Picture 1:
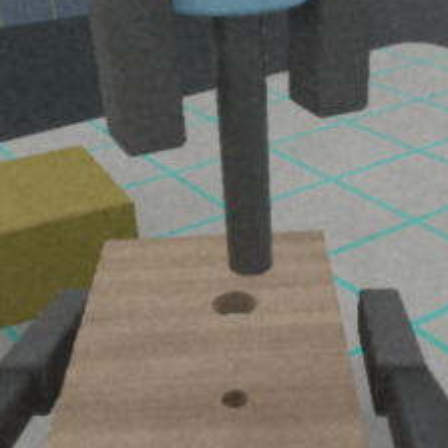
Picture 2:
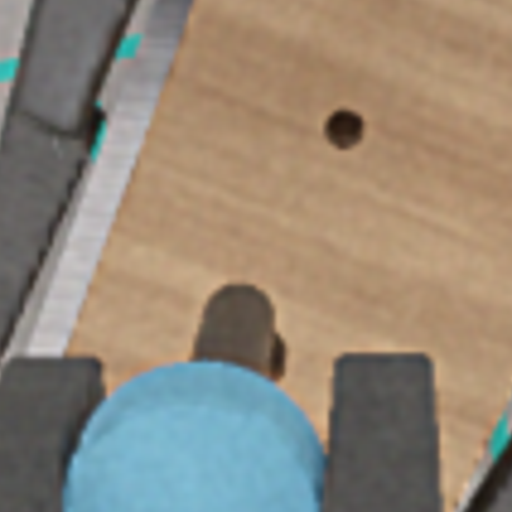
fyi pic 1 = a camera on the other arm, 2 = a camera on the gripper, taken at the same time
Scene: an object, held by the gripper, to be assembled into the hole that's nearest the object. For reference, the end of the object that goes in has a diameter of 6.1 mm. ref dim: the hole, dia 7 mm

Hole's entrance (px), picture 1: (234, 303)
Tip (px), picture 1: (250, 266)
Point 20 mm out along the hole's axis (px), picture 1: (226, 180)
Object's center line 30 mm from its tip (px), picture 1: (238, 37)
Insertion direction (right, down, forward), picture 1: [0.04, 0.82, 0.57]
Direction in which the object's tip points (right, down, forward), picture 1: [0.04, 0.82, 0.57]
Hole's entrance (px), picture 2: (249, 357)
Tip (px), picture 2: (239, 316)
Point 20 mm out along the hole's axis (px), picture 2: (232, 441)
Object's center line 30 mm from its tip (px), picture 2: (208, 454)
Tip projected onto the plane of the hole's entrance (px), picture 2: (247, 279)
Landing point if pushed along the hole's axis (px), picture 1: (254, 328)

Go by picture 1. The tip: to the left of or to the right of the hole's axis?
Right

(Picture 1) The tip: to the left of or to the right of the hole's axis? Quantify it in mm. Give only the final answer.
Right, 2.6 mm

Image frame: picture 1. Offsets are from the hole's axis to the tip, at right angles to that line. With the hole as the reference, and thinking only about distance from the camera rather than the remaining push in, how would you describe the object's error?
Closer to the camera than the target

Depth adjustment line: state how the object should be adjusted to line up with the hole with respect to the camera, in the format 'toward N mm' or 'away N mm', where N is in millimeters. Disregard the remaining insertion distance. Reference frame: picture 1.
away 6.8 mm

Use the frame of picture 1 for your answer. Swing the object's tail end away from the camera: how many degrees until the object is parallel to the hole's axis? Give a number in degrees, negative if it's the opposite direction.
0
